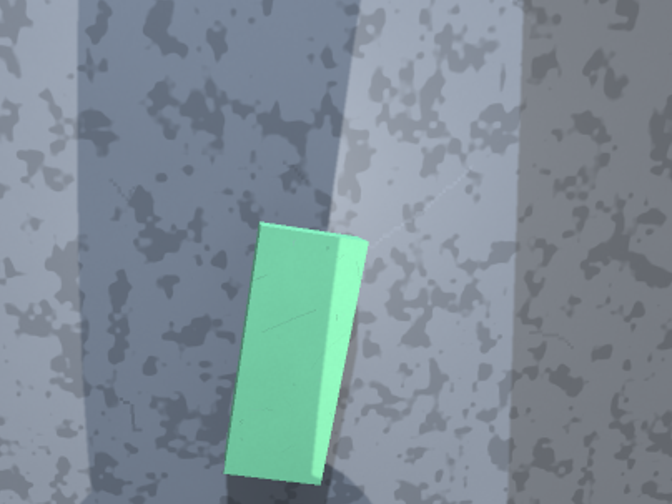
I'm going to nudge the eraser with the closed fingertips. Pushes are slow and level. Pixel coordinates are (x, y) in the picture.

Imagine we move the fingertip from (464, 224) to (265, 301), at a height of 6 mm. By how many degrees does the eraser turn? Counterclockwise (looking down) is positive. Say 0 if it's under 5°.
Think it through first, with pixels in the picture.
In the picture, it goes mostly left.
The center of mass is at (290, 355).
The push's line passes above the center of mass.
Pushing left, above the center of mass, turns it counterclockwise.
Answer: 47
